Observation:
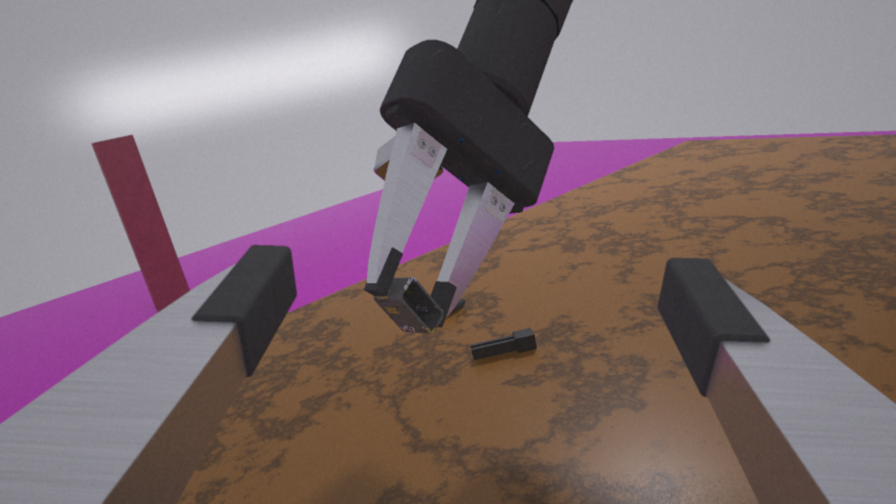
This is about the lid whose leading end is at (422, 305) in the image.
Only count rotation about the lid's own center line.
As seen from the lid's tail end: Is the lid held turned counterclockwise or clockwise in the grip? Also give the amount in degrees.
Counterclockwise, 16 degrees
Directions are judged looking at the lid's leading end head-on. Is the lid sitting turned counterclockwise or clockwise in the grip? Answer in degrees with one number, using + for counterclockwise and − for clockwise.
-16
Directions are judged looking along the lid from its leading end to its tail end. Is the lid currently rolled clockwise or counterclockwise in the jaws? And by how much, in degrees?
Clockwise, 16 degrees
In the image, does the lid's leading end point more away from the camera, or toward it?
Toward
